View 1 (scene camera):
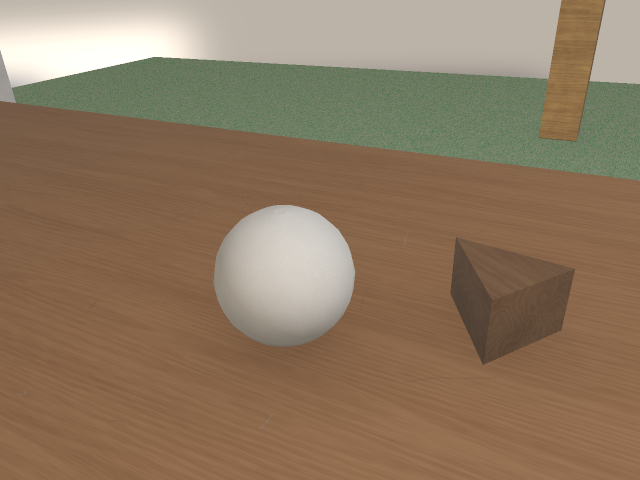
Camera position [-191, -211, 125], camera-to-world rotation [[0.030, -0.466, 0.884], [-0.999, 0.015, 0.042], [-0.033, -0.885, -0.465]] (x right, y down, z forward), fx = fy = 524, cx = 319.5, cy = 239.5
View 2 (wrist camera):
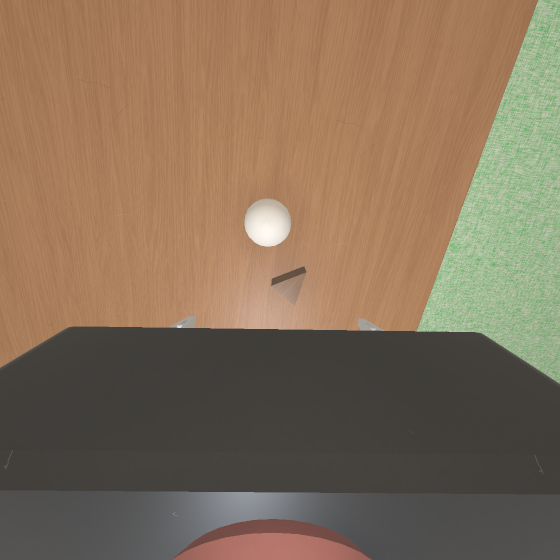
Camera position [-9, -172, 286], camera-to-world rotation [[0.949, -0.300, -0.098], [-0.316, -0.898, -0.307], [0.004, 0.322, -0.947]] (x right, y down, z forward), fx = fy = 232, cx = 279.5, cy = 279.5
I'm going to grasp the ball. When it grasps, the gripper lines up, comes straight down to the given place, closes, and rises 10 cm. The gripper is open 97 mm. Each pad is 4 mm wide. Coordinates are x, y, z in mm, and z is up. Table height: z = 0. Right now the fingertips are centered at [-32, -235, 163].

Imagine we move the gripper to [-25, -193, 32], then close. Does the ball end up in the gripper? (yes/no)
yes

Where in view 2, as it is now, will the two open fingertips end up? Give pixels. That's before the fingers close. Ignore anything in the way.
[226, 225] and [316, 227]
